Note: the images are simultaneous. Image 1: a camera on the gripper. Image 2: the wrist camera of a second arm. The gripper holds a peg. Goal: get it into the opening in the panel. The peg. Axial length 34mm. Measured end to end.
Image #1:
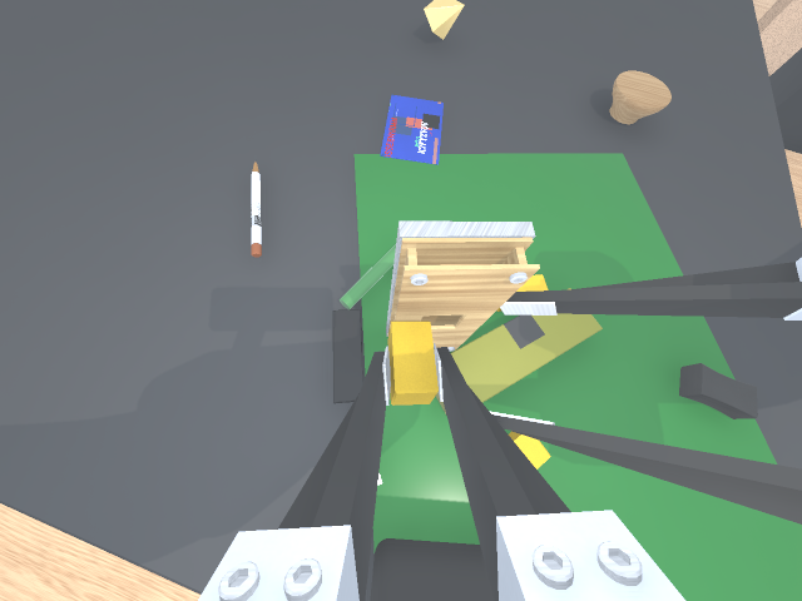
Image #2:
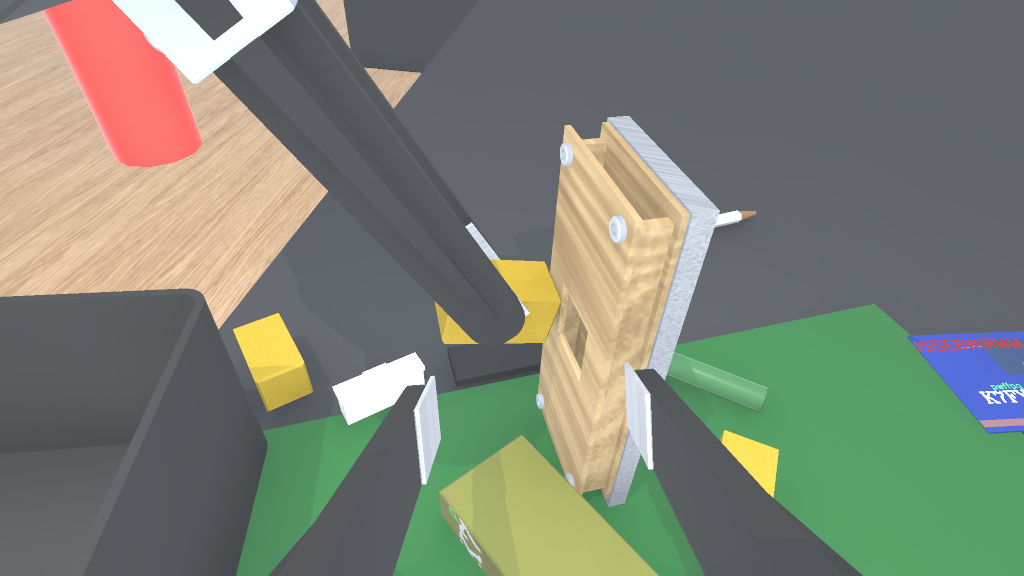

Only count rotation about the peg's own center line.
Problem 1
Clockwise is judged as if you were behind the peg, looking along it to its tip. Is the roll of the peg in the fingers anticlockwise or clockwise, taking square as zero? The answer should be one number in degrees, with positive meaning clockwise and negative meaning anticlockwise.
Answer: +10
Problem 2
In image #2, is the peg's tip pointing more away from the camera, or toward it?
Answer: Away
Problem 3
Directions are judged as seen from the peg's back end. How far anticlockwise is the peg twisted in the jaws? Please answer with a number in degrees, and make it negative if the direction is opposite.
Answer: -10
